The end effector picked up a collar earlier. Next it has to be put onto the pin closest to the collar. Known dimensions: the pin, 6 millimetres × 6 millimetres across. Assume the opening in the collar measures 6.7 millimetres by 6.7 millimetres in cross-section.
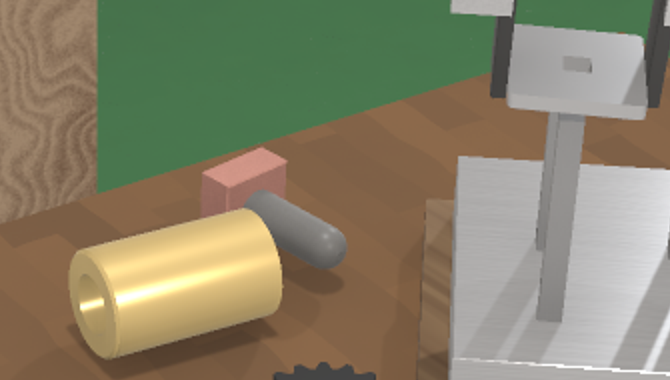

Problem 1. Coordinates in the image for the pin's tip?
[571, 115]

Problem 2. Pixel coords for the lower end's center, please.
[574, 78]

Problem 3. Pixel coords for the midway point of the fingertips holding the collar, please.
[574, 83]

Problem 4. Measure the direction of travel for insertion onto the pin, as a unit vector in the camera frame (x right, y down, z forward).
[-0.02, 0.85, 0.53]

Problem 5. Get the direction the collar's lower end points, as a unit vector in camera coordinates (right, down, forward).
[-0.05, 0.80, 0.60]

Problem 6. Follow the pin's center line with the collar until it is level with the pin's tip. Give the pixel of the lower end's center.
[570, 115]

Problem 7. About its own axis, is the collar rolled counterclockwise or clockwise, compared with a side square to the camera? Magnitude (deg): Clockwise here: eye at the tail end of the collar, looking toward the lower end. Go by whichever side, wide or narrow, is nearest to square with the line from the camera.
counterclockwise, 6°

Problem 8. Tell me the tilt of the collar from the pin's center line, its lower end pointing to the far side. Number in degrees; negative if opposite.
5

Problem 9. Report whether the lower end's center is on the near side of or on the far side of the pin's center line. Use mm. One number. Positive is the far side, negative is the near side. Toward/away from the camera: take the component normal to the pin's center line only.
0.1
